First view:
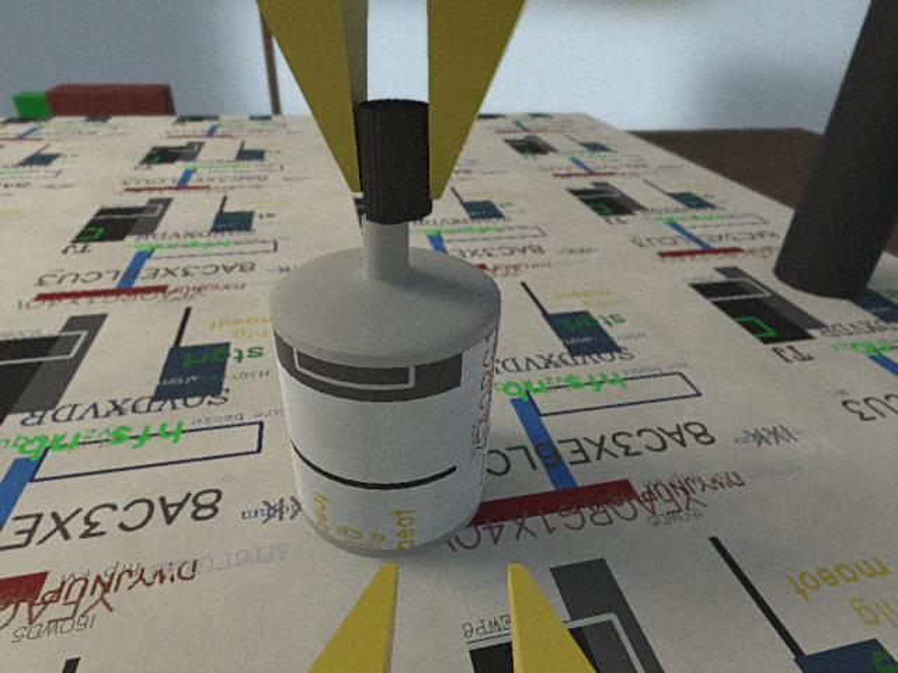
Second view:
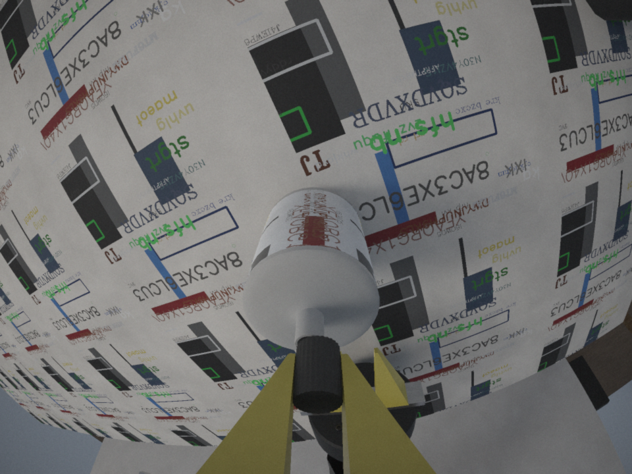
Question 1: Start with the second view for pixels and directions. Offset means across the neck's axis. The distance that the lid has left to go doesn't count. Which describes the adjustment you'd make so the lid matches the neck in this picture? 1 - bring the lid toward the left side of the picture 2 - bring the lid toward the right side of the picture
1
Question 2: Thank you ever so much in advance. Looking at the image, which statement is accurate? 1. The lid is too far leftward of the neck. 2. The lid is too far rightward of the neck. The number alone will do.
2
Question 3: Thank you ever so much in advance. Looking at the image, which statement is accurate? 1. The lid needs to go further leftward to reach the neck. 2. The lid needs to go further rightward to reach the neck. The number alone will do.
1
